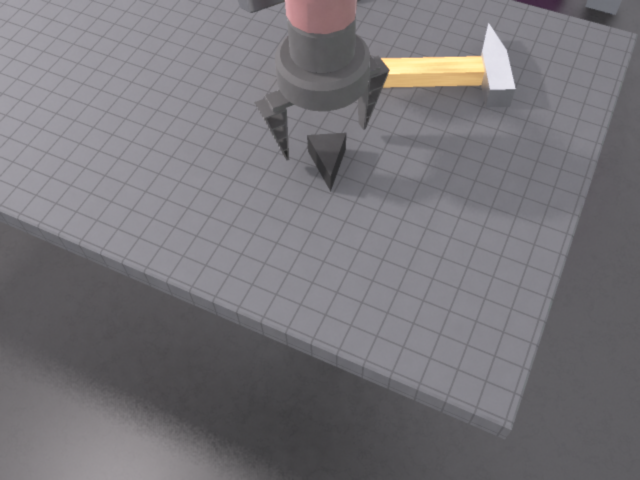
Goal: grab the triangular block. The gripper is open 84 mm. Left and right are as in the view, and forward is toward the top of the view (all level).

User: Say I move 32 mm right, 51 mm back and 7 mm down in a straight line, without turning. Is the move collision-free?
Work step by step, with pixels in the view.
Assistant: Path of the gripper's tip: (324, 141) to (357, 185)
Height above the table: 17 mm to 11 mm
Nothing is in the way.
Answer: Yes.
